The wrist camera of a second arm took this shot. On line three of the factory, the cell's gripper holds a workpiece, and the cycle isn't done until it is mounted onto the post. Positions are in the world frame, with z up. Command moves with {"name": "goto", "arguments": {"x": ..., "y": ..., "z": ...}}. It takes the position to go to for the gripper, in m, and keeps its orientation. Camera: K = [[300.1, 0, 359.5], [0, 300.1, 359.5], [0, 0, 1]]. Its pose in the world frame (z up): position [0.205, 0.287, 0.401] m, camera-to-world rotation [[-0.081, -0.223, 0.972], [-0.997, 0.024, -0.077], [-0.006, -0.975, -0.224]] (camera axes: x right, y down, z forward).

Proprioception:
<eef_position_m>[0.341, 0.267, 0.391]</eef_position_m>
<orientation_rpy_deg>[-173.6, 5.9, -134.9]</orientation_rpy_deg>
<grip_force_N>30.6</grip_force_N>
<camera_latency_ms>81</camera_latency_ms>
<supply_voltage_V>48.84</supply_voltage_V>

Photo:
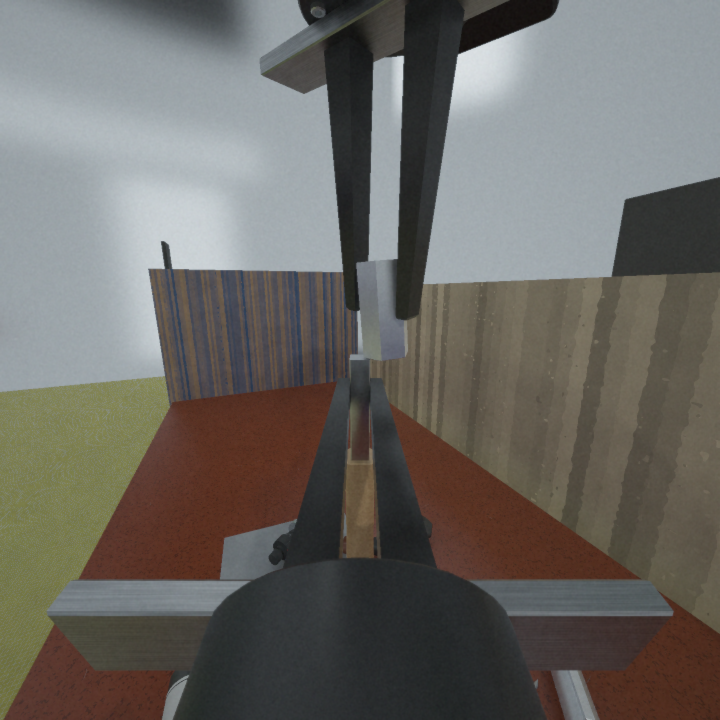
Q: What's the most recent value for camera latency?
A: 81 ms
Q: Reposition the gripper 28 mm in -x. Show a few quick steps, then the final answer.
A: Now at [0.341, 0.267, 0.391]
Move by [-0.028, 0.000, 0.000]
x: 0.341 - 0.028 = 0.313
y: 0.267 + 0.000 = 0.267
z: 0.391 + 0.000 = 0.391
So: {"name": "goto", "arguments": {"x": 0.313, "y": 0.267, "z": 0.391}}
